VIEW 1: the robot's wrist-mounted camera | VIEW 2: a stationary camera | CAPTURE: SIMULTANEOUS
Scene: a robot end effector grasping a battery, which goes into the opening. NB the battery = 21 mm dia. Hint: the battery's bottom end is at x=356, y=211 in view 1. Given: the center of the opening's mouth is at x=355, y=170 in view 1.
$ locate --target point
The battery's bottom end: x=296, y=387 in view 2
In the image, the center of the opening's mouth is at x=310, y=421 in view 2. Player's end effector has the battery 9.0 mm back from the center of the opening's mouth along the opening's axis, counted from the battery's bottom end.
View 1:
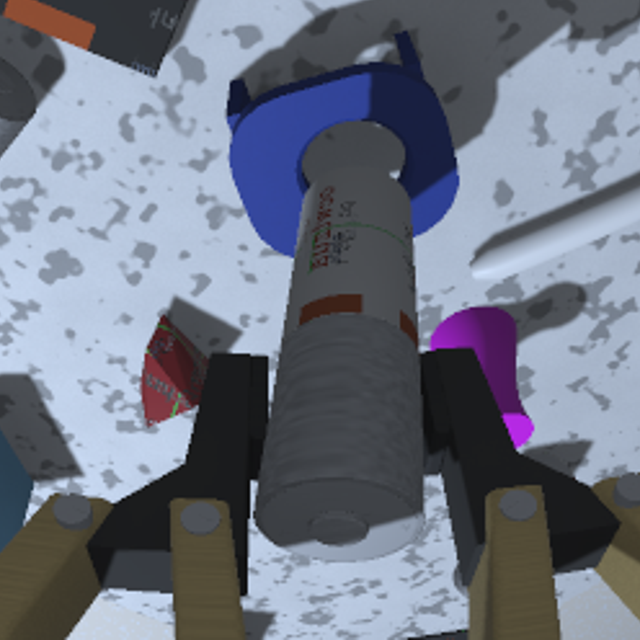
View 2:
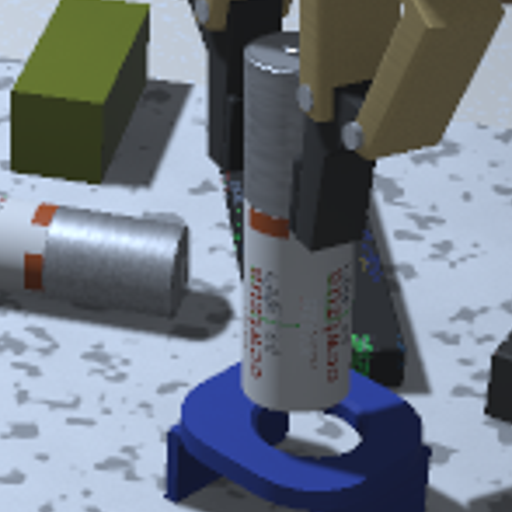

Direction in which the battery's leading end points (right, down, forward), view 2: [-0.02, 0.88, 0.48]
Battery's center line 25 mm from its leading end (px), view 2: x=298, y=272
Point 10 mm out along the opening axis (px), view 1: x=359, y=197
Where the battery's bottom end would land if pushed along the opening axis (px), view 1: x=352, y=185
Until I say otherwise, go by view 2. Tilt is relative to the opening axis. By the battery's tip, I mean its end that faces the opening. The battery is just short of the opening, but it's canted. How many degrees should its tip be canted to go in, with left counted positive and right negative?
+4°
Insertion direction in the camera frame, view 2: [-0.08, 0.83, 0.55]
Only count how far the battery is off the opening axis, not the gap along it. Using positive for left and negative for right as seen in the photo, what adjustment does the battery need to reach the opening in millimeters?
-3.3 mm
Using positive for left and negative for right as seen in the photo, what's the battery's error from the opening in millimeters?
+3.3 mm
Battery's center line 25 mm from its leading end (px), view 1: x=352, y=295
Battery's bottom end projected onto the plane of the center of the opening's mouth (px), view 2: x=292, y=425
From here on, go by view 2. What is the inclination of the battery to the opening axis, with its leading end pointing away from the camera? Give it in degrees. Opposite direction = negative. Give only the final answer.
-5
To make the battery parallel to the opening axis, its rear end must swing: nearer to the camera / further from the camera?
Nearer
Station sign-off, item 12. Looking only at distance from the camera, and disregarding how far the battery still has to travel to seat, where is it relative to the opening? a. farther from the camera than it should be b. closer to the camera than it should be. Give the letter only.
b
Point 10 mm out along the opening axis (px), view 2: x=313, y=379
